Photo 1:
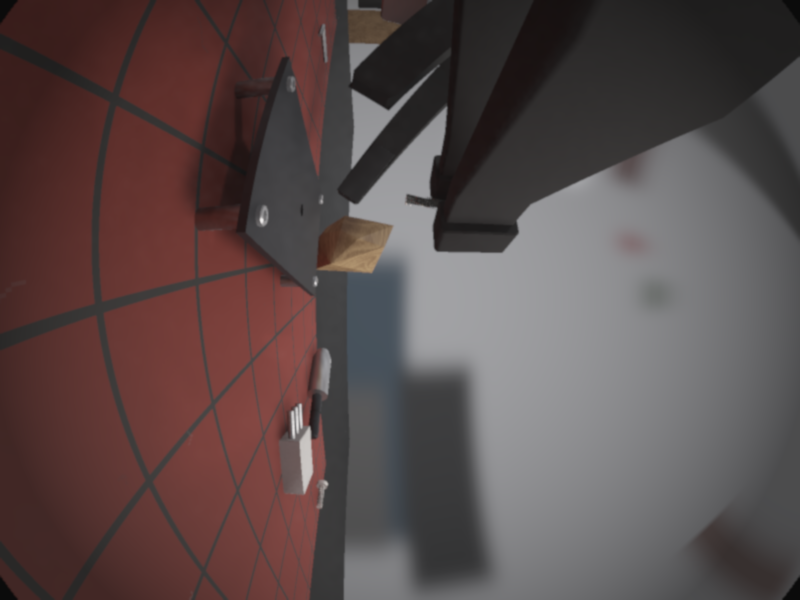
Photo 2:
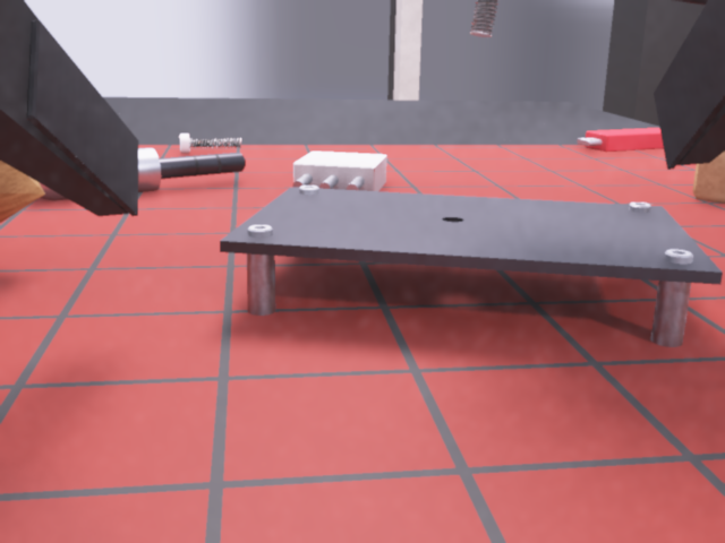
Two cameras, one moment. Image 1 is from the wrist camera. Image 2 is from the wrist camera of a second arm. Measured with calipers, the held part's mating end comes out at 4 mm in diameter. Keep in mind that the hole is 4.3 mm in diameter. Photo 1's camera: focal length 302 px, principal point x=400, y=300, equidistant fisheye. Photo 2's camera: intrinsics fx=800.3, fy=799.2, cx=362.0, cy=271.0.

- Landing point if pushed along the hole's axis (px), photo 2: x=469, y=224
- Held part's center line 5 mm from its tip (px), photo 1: x=421, y=201
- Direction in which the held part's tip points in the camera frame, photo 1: [-0.99, -0.16, 0.03]

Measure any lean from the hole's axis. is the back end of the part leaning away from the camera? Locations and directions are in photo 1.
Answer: no

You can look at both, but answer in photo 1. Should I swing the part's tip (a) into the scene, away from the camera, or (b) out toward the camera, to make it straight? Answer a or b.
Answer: b
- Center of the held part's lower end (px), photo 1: x=405, y=199
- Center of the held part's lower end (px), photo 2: x=480, y=35
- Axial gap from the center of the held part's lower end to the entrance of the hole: 34.0 mm

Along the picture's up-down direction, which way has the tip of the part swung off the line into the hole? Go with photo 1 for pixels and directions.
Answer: Upward

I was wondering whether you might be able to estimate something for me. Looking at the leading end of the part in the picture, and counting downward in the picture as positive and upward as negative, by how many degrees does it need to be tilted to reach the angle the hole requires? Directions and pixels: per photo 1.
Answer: +5°
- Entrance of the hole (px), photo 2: x=453, y=219
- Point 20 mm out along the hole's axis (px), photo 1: x=361, y=210
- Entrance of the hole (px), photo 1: x=301, y=210

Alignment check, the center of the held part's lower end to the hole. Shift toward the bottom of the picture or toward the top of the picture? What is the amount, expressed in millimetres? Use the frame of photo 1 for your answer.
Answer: Down, 4.2 mm
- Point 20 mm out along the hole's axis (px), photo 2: x=458, y=114

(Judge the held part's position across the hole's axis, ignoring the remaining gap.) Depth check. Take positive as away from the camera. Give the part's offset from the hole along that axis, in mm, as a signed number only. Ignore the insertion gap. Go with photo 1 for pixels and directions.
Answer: -1.6
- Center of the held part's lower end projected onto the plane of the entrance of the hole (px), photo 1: x=301, y=197
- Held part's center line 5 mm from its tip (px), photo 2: x=486, y=6

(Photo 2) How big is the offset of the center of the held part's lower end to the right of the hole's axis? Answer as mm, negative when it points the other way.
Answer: 3.1

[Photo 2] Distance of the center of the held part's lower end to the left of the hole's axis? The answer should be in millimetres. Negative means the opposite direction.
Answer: -3.1

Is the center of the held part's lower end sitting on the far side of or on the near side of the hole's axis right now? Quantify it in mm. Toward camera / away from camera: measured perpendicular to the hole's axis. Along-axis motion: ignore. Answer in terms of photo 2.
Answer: Near side, 3.3 mm

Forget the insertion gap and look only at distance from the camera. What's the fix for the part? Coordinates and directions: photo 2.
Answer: Move it away from the camera.

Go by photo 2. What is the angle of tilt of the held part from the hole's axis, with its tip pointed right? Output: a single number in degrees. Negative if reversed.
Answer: -8

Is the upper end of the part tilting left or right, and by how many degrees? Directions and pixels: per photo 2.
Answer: Right, 8 degrees
